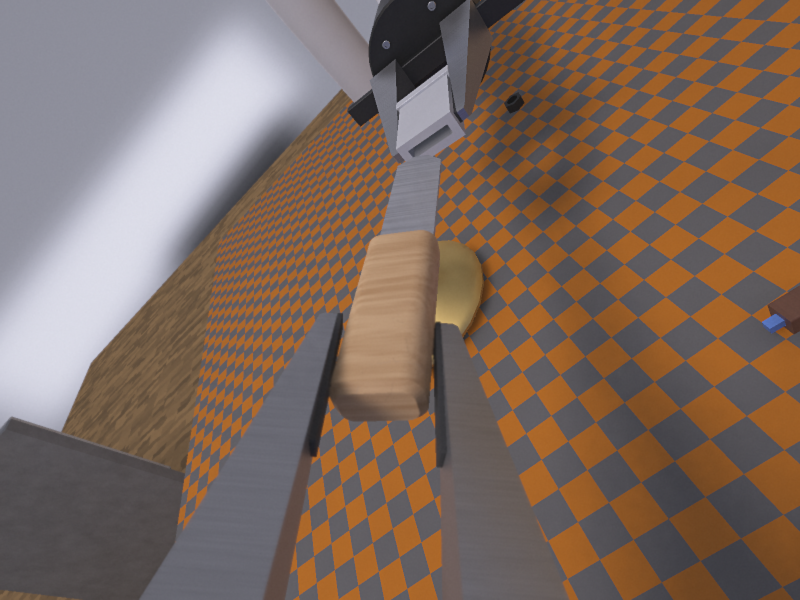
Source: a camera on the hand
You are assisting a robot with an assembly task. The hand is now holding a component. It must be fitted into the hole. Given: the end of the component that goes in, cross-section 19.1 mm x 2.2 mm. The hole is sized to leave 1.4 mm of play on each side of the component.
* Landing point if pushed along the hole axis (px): (421, 145)

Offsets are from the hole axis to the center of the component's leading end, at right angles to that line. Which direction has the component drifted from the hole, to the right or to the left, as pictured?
It has drifted to the left.

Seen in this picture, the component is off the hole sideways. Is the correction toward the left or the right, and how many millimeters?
Toward the right, 4.2 mm
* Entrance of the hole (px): (430, 142)
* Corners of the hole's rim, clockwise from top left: (407, 151), (447, 124), (453, 132), (414, 159)

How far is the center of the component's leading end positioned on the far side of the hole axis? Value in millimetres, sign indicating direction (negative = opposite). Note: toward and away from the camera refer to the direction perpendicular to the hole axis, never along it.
1.3
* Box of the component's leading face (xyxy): [414, 154, 427, 159]
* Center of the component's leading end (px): (420, 157)

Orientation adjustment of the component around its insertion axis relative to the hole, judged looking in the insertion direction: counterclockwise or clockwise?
counterclockwise

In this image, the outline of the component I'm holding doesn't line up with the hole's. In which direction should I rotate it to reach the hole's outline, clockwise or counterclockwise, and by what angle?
Counterclockwise, 24.7°.
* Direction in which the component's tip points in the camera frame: [0.12, -0.67, 0.73]
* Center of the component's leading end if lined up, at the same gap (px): (430, 154)

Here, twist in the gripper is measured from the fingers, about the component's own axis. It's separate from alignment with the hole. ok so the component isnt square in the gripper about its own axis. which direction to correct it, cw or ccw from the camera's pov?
cw

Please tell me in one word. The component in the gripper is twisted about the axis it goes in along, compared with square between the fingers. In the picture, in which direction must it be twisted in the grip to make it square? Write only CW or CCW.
CW
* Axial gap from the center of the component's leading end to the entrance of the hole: 10.8 mm

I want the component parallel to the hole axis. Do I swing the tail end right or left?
Right

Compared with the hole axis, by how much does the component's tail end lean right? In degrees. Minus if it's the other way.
-3.8

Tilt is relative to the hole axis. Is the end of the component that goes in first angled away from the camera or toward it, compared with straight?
away

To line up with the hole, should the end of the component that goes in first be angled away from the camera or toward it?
toward
